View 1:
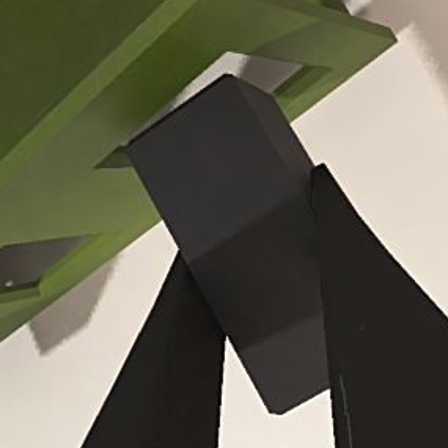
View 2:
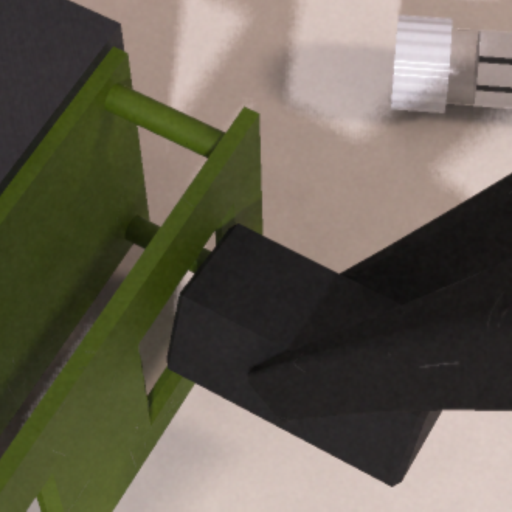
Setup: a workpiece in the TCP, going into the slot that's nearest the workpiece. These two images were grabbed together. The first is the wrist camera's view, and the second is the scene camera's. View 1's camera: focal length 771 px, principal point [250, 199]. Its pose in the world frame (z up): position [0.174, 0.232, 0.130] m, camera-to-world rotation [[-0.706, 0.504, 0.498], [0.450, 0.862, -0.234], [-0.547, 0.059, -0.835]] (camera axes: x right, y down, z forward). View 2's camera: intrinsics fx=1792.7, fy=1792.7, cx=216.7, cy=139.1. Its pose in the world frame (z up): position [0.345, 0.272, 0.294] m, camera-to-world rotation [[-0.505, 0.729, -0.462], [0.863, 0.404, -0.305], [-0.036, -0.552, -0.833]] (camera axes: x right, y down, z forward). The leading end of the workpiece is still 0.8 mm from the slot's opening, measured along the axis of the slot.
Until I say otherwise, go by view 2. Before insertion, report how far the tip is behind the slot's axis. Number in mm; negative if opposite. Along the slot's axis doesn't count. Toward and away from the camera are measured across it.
-5.8

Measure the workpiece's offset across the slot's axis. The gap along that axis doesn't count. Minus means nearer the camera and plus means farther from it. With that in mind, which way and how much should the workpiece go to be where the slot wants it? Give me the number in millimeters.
+5.8 mm

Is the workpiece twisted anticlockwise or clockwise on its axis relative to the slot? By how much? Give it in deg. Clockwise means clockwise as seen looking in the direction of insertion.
clockwise, 15°

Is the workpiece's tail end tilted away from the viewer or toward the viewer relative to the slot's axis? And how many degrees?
away, 3°

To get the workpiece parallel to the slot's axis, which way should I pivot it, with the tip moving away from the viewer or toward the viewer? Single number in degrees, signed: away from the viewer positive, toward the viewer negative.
3

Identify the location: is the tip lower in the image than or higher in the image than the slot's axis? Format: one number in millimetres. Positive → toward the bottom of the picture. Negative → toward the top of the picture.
-3.8

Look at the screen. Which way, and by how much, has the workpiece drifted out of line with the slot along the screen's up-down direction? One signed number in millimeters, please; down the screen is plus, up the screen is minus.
-3.8 mm
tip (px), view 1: [199, 115]
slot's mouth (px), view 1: [218, 116]
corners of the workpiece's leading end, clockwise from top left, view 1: [129, 140], [224, 73], [262, 92], [178, 151]
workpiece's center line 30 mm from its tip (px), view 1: [301, 292]
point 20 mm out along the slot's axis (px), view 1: [276, 228]
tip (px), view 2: [197, 293]
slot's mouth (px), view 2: [191, 316]
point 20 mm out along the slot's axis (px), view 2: [297, 369]
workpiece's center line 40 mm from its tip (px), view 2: [418, 407]
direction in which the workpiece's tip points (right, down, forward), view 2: [-0.87, -0.42, 0.25]
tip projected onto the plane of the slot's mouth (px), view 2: [193, 291]
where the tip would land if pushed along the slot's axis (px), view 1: [196, 110]

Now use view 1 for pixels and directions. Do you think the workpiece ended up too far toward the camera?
Yes

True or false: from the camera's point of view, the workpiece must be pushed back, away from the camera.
True

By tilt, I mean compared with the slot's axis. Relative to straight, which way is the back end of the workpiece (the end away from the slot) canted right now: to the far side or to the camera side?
Far side
